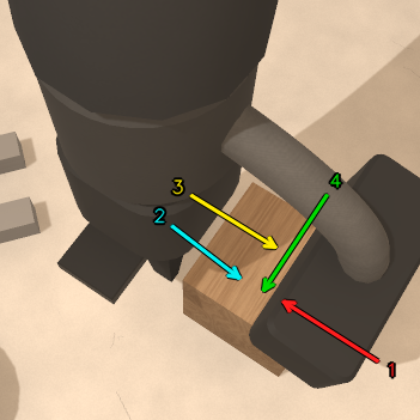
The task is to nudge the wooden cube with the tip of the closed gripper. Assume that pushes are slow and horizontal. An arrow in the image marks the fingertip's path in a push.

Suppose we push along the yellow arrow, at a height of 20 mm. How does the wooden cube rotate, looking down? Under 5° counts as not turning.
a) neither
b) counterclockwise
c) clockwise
c
